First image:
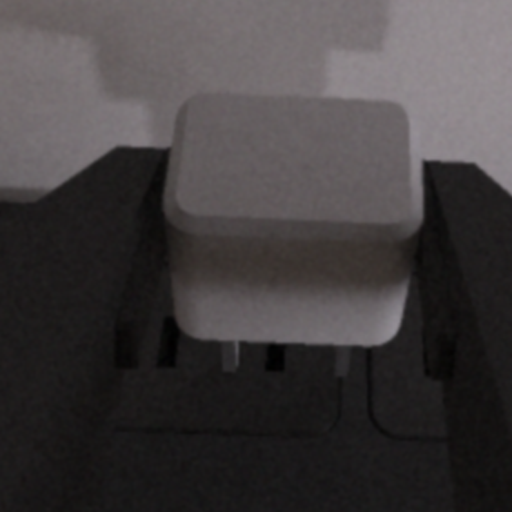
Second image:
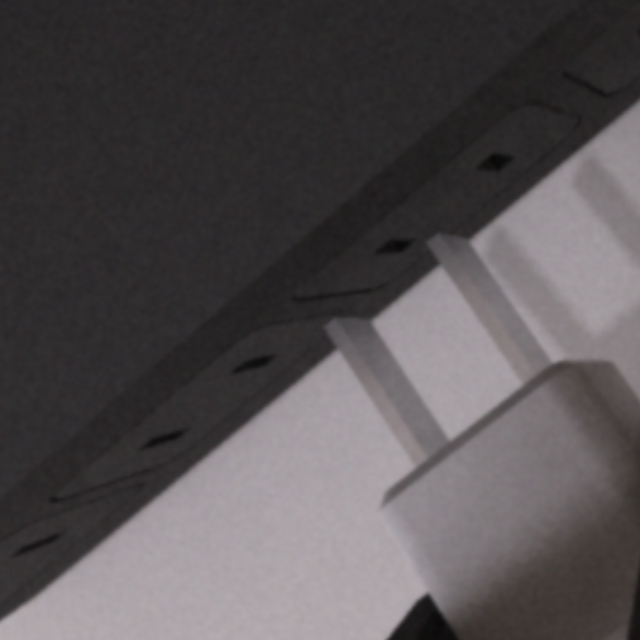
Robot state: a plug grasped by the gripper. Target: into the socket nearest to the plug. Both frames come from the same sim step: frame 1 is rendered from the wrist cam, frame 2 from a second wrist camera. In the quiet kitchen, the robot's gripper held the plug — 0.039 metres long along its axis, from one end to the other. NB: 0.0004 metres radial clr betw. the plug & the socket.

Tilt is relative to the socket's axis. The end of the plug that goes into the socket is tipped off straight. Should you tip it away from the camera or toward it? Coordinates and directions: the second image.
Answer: toward

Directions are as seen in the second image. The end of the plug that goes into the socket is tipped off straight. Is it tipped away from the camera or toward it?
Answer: away

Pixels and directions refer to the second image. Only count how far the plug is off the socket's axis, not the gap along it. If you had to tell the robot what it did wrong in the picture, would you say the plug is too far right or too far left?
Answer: I'd say it's too far left.

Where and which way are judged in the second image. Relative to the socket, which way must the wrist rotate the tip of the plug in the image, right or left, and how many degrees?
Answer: Left, 3 degrees

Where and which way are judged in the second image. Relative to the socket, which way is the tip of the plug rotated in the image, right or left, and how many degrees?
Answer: Right, 3 degrees

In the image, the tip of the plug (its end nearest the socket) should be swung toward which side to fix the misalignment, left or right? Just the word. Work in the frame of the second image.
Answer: left
